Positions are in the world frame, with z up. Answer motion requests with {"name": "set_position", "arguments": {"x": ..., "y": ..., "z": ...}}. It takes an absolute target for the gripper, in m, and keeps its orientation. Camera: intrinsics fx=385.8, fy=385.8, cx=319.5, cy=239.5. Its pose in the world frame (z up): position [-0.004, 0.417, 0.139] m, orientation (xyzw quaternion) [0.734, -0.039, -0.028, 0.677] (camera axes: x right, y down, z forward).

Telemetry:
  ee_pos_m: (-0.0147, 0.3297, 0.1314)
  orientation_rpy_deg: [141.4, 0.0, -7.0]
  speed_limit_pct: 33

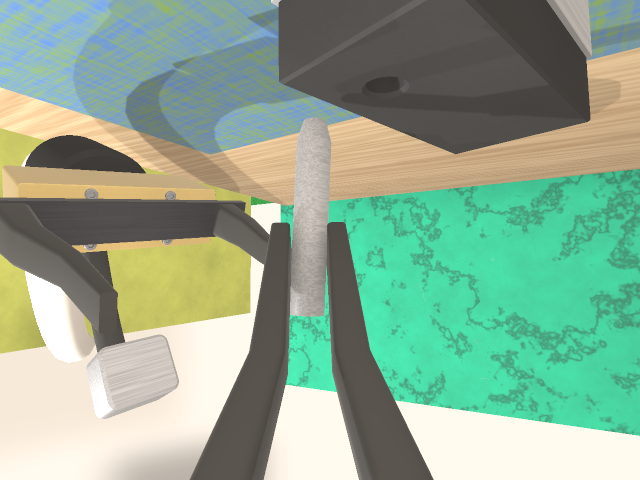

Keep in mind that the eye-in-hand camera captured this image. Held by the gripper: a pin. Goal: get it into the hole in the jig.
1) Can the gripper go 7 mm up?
{"name": "set_position", "arguments": {"x": -0.0147, "y": 0.3297, "z": 0.1384}}
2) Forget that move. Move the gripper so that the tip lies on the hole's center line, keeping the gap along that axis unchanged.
{"name": "set_position", "arguments": {"x": 0.0016, "y": 0.3316, "z": 0.1314}}
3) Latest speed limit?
33%
